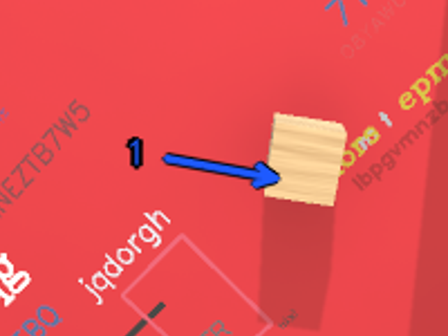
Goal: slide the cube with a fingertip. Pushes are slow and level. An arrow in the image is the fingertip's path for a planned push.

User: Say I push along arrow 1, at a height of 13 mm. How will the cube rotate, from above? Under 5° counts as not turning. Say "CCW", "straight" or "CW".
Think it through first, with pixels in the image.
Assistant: The push goes from [167, 158] to [274, 178].
In the image, it goes mostly right.
The center of mass is at [303, 158].
The push's line passes below the center of mass.
Pushing right, below the center of mass, turns it counterclockwise.
Answer: CCW
